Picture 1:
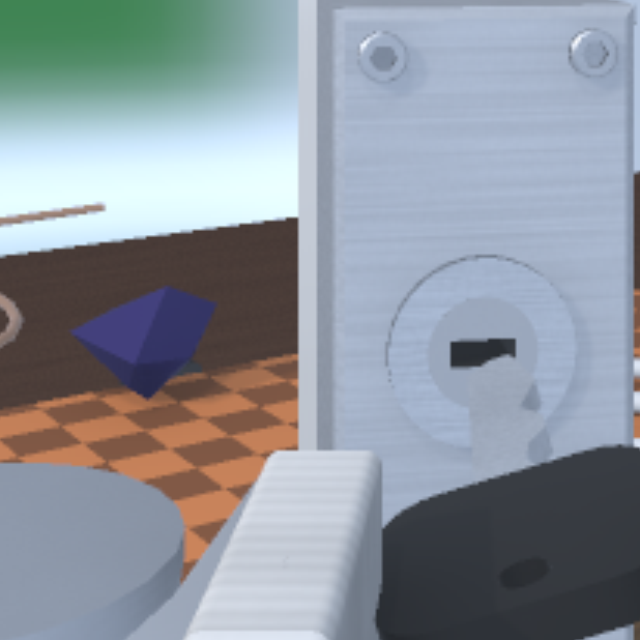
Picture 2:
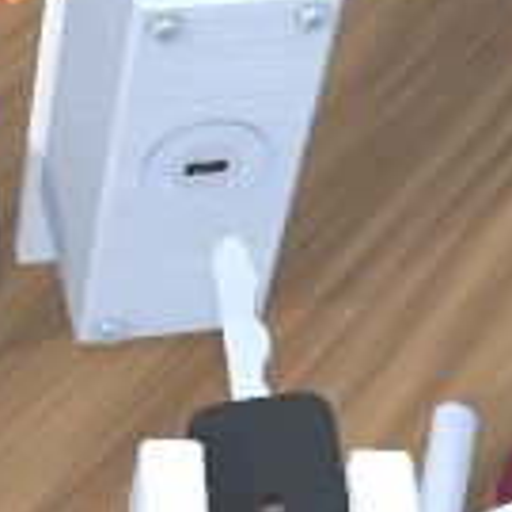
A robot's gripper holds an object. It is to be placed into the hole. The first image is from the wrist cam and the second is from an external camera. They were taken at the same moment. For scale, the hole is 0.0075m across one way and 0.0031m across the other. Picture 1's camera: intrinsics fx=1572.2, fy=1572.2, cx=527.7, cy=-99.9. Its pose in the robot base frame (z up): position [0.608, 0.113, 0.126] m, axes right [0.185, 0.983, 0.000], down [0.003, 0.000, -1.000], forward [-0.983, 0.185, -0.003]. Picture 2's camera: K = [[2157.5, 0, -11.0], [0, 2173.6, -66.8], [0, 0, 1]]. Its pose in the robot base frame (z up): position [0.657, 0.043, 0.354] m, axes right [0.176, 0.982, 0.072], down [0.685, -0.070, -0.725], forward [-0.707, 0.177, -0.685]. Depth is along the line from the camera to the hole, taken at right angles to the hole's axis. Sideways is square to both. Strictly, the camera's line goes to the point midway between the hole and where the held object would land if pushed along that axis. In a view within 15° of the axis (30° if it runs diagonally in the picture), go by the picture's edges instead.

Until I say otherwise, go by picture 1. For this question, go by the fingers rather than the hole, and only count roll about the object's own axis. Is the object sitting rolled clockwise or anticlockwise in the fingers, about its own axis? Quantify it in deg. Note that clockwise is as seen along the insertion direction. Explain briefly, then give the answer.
Across its tip, its midline runs from [492, 372] to [512, 366]
Square in the fingers, that would run from [492, 369] to [512, 369]
So it's rolled about 16° anticlockwise
So: Anticlockwise, 16 deg

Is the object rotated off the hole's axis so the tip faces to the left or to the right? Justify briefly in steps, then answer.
Tip at [502, 369]
50 mm back along its center line: [531, 603]
If it were straight, that would be at [619, 573]
The difference has a component of 91.3 px to the left
At about 14.12 px/mm, that's 91.3 / 14.12 = 6.5 mm
Its tail end leans asin(6.5 / 50) = 7° that way, so its tip points to the right
So: Right

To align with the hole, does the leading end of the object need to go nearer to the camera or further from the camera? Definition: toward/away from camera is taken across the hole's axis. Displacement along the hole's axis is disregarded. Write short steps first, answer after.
Picture 1: tip at [502, 369], hole at [483, 353]
Picture 2: tip at [232, 240], hole at [206, 167]
Let g be the gap along the axis, d the offset away from picture 1's camera, and s the offset to the right in picture 1
s ≈ 1.0 mm
In picture 1 it looks 2.4 mm out along the axis: 0.32 g + 0.95 d - 0.01 s = 2.4
In picture 2 it looks 12.6 mm out along the axis: 0.79 g + 0.6 d - 0.1 s = 12.6
Solving: g = 19.0 mm, d = -3.9 mm
So: Further

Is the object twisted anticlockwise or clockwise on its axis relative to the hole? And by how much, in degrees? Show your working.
Across its tip, its midline runs from [492, 372] to [512, 366]
Matched to the hole, that would run from [492, 369] to [512, 369]
So it's rolled about 16° anticlockwise
So: Anticlockwise, 16 deg
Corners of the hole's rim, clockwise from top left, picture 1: [451, 341], [515, 337], [515, 364], [451, 368]
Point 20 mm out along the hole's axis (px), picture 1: [513, 408]
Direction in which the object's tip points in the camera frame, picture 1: [-0.06, -0.04, 1.00]
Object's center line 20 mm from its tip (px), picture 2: [247, 344]
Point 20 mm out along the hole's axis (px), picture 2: [236, 260]
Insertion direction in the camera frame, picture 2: [-0.18, -0.68, 0.71]
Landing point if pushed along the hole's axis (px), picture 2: [203, 153]
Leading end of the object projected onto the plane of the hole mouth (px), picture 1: [475, 321]
